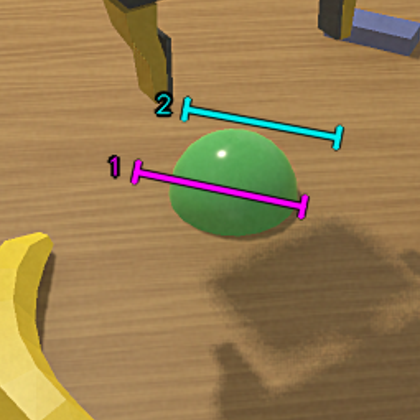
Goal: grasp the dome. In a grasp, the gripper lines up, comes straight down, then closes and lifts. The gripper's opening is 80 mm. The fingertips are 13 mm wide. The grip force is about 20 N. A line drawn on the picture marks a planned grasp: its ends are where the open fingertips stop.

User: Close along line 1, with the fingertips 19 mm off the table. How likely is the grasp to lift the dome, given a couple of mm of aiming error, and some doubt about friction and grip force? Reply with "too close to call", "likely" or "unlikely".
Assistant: unlikely
